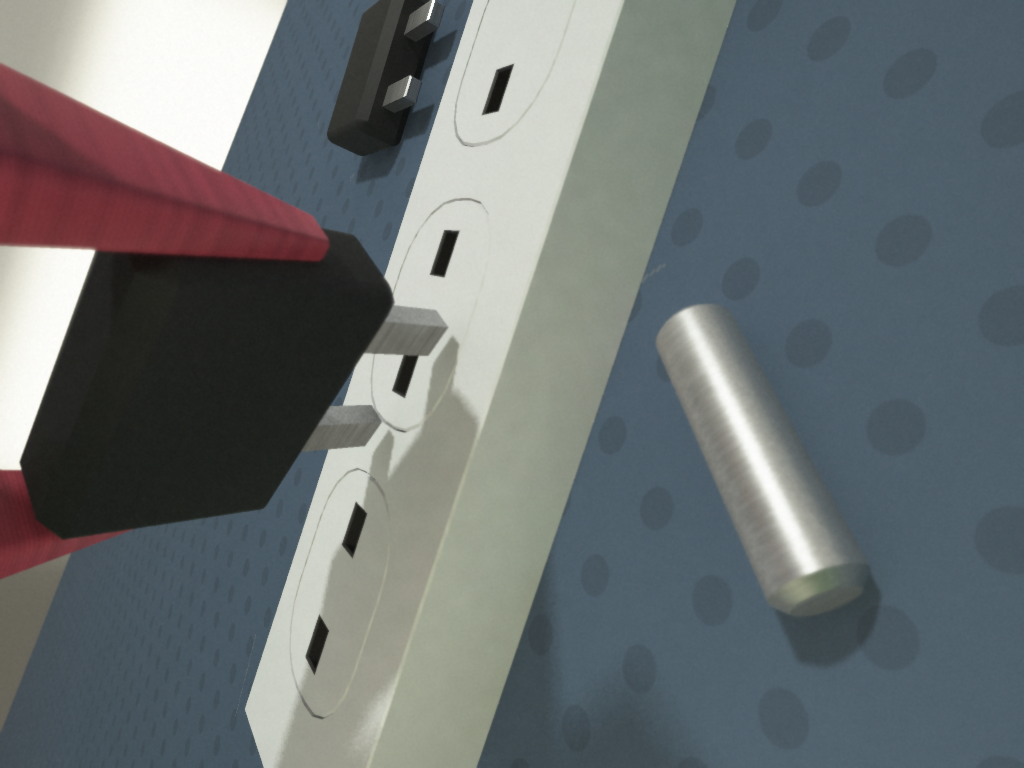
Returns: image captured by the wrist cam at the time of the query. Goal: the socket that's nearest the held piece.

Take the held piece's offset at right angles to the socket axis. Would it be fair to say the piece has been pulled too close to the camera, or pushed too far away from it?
pulled
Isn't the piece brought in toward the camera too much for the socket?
Yes
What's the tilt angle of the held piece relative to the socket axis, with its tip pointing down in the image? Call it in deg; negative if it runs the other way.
-10
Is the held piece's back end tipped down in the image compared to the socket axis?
Yes
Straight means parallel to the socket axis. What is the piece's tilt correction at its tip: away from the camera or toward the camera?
The tip needs 18° toward the camera.
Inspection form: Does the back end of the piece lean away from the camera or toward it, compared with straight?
The back end leans 18° toward the camera.
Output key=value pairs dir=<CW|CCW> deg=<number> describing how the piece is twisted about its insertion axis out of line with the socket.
dir=CW deg=32
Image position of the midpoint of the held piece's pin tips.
x=401, y=381
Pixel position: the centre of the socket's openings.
x=424, y=312
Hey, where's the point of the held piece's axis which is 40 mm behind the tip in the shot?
x=152, y=380
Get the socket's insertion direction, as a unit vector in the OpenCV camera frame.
[0.80, 0.24, 0.55]
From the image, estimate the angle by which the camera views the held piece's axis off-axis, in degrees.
48 degrees
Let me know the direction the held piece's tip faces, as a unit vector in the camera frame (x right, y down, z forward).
[0.63, 0.00, 0.77]
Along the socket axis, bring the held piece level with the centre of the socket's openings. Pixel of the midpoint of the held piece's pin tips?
x=418, y=386
